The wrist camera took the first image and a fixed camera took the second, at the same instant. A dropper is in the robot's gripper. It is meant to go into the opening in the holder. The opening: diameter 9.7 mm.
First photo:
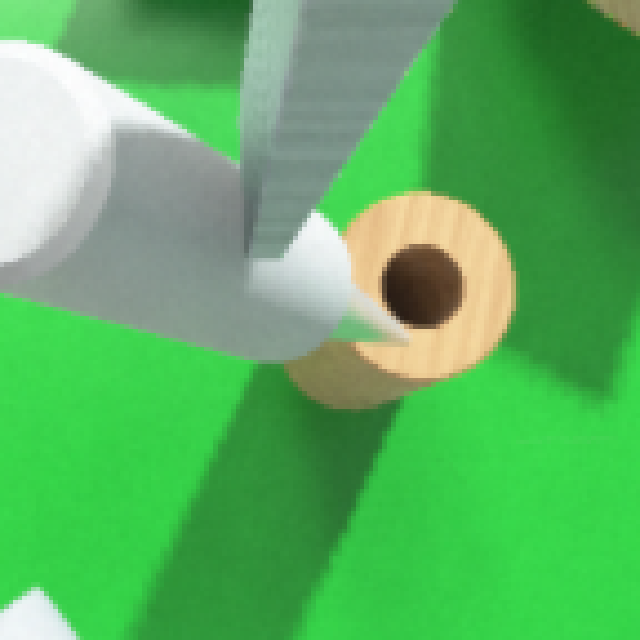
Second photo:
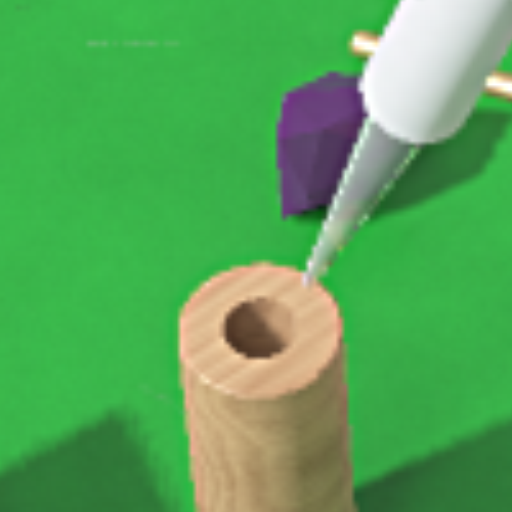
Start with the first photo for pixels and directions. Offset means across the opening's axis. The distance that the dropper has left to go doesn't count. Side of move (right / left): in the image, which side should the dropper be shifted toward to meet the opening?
Right

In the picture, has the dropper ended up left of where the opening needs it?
Yes

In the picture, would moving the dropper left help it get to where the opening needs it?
No

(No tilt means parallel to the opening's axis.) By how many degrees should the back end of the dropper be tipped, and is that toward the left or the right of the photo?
21°, toward the right.

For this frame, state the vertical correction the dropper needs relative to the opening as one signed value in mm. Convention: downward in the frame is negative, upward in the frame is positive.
+6.4 mm
